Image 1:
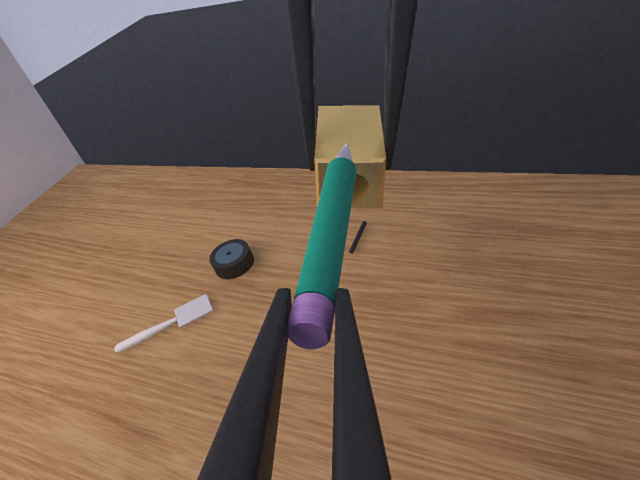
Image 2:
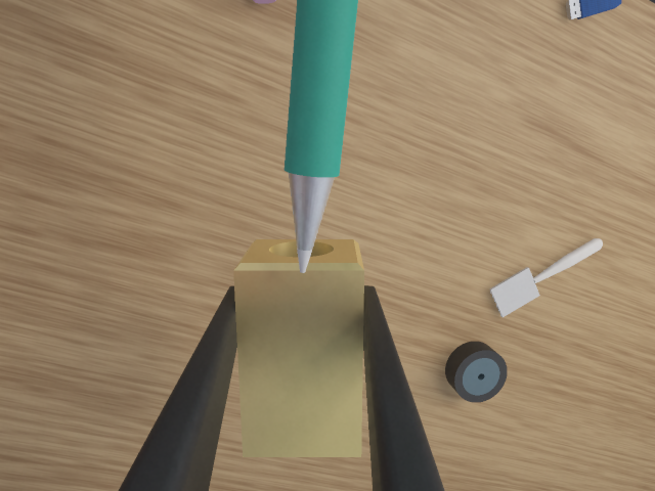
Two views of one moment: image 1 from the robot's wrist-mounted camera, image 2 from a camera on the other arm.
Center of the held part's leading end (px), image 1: (347, 144)
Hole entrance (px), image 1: (350, 189)
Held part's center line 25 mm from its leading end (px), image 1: (342, 165)
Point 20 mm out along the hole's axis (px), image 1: (351, 208)
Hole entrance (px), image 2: (301, 248)
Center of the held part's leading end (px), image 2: (302, 271)
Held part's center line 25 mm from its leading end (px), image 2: (309, 192)
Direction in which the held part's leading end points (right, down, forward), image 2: [-0.10, 0.95, 0.28]
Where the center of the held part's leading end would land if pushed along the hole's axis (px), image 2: (302, 274)
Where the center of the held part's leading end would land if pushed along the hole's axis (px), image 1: (347, 143)
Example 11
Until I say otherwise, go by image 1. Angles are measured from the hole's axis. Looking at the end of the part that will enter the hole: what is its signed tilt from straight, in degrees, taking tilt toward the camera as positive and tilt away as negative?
-3°
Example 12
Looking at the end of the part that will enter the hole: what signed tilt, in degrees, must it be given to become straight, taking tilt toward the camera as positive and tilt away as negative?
3°
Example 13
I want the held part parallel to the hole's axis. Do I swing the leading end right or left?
Left
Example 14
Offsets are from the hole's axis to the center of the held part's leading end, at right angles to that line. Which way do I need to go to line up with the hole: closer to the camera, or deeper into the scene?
Deeper into the scene.
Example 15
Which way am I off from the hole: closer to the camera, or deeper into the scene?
Closer to the camera.
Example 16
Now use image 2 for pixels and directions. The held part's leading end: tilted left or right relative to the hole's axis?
Left
